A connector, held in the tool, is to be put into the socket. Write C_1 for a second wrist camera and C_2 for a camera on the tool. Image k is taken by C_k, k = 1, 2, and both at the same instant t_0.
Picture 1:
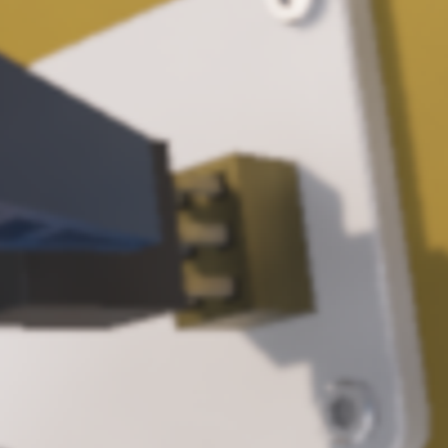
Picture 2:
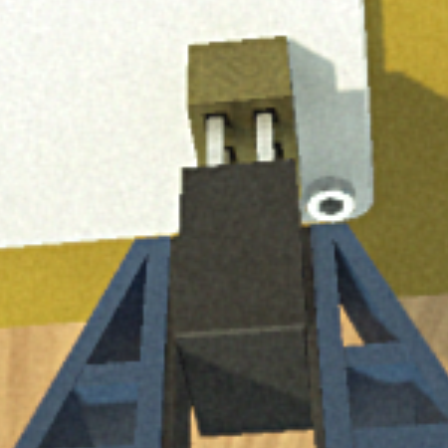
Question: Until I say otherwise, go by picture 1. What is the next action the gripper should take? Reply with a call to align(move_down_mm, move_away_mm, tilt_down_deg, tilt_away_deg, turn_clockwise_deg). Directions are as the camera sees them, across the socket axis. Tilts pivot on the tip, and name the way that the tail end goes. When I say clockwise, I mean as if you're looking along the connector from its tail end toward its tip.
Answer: align(0.0, -0.1, 0, 0, 0)
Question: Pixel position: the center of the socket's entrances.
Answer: [204, 242]
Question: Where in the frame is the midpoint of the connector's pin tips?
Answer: [202, 242]
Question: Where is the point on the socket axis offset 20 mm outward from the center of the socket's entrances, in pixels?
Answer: [51, 230]
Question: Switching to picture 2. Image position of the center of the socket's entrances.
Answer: [246, 153]
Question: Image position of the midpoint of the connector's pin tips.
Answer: [245, 154]
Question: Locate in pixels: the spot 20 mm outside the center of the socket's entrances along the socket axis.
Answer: [249, 308]
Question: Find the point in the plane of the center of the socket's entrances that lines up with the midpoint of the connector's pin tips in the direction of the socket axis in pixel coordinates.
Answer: [245, 153]
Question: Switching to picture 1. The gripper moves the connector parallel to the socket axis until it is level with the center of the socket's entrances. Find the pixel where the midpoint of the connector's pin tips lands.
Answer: [203, 242]
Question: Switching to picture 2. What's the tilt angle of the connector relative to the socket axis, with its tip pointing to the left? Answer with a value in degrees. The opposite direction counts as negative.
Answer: -0.2
